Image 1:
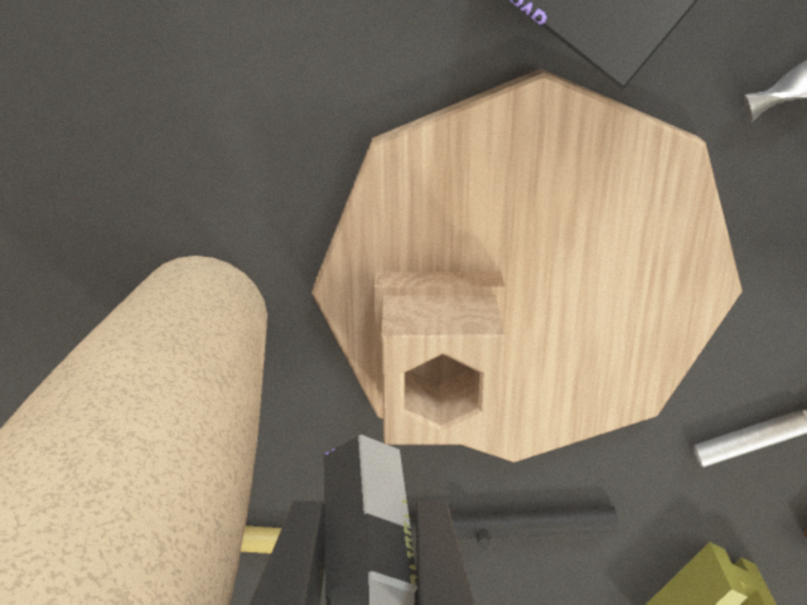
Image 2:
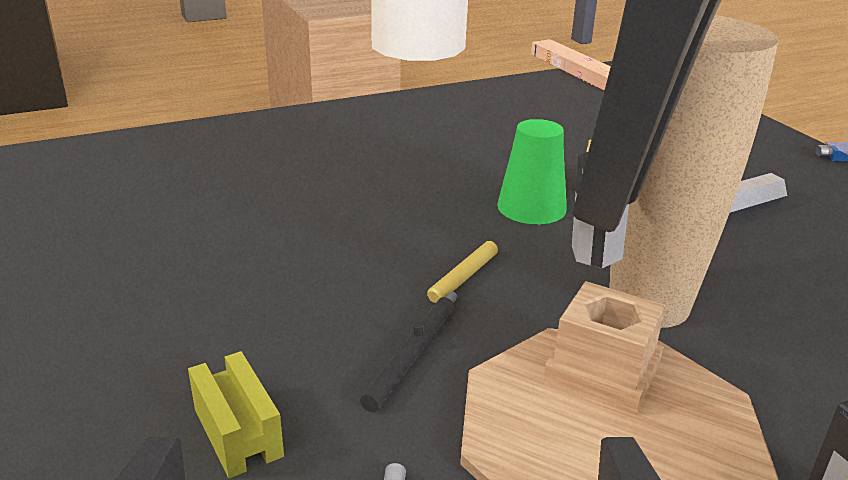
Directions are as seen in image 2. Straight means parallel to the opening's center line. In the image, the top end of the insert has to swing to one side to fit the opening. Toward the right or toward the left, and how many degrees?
Toward the right, 3°
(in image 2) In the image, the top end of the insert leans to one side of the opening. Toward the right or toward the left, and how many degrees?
Toward the left, 3°
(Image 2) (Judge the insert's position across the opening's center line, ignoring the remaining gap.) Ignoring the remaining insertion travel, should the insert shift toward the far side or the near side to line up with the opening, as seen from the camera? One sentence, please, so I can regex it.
It should shift toward the near side.
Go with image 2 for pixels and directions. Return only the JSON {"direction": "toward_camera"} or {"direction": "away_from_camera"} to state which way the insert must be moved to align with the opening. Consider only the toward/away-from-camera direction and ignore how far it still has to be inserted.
{"direction": "toward_camera"}
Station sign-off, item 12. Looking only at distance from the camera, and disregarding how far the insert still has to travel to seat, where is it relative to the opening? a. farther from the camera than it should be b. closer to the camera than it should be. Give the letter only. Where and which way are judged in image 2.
a
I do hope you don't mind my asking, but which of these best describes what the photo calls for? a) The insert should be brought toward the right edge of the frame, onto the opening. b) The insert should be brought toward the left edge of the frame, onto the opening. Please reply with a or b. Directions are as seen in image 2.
a
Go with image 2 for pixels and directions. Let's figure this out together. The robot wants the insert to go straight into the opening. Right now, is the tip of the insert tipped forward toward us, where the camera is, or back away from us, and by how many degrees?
Back away from us, 5 degrees.
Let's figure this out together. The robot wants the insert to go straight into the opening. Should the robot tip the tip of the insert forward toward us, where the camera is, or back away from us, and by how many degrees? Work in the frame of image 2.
Forward toward us, 5 degrees.
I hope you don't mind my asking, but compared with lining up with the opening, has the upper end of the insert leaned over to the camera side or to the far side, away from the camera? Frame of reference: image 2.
Camera side
